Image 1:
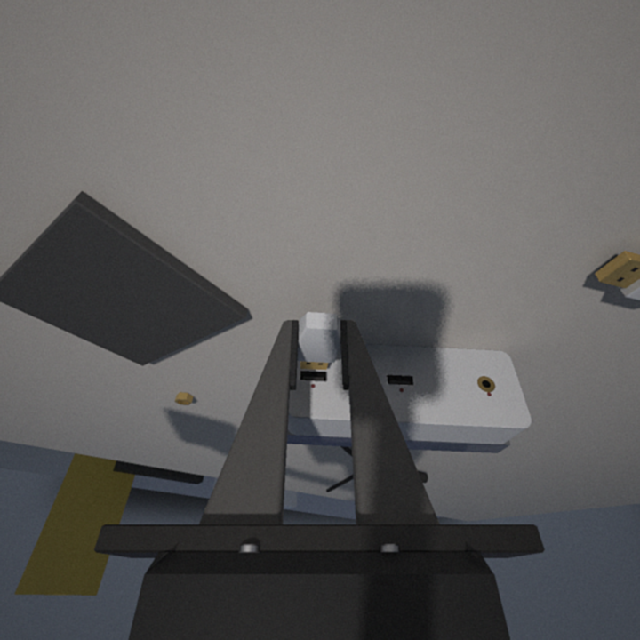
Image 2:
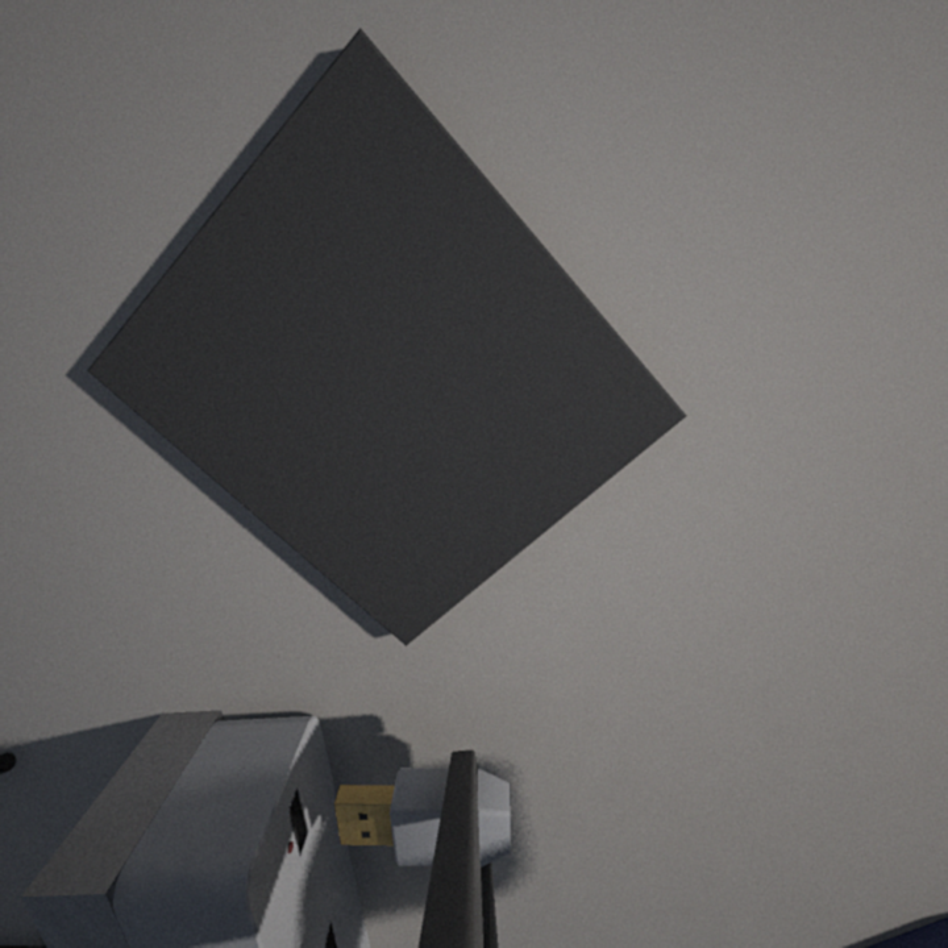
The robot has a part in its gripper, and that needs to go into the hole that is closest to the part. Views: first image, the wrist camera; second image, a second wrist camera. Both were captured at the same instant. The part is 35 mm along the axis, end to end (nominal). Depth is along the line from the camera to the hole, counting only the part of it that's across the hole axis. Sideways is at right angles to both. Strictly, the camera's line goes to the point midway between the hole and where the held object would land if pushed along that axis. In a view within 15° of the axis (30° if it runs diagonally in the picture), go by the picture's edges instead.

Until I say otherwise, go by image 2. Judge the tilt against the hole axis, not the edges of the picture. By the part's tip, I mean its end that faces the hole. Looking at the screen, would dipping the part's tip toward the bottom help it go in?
Yes
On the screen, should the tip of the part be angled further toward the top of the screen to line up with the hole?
No
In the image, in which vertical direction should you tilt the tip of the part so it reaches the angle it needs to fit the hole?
Down
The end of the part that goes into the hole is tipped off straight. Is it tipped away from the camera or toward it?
toward
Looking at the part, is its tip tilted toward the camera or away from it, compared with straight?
toward
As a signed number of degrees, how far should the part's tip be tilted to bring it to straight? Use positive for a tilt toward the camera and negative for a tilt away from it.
-2°
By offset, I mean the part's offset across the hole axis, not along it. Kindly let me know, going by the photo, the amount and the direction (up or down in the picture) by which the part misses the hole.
Up, 0.9 mm
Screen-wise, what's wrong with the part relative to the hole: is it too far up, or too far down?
It's too far up on the screen.
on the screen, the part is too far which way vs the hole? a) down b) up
b
